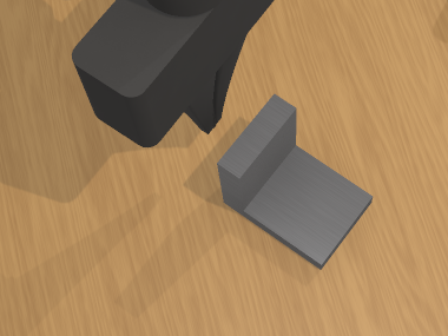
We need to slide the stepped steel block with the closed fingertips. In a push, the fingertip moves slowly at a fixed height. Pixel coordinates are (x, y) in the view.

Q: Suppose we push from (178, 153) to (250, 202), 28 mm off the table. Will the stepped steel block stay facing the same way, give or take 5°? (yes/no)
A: no
